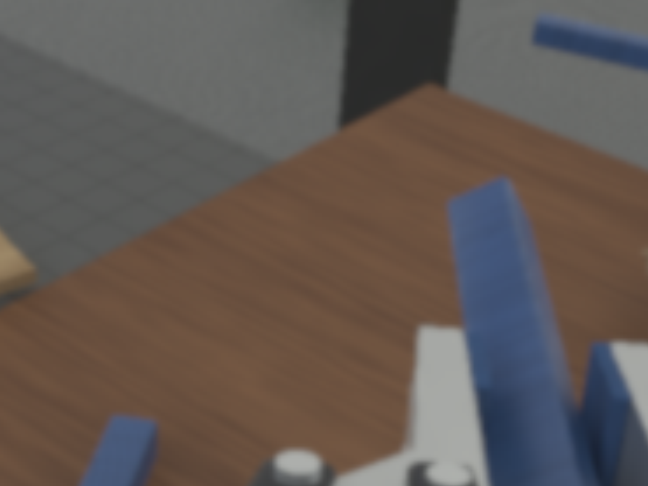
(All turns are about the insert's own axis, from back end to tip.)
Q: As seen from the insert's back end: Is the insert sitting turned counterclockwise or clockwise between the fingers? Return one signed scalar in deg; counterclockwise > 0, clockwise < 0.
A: 32
